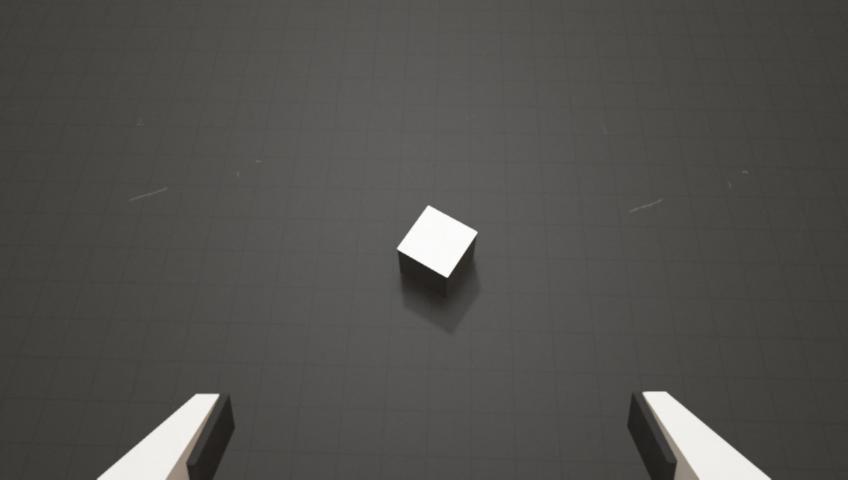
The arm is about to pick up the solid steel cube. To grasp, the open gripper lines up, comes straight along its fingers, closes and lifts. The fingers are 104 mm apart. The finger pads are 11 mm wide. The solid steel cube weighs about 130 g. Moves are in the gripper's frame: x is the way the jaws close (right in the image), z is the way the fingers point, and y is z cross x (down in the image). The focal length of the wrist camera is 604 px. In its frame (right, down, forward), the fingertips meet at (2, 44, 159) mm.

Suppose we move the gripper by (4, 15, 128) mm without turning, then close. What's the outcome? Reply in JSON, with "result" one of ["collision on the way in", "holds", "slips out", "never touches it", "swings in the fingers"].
{"result": "holds"}

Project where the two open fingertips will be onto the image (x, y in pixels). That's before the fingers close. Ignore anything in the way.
(325, 258) and (548, 257)
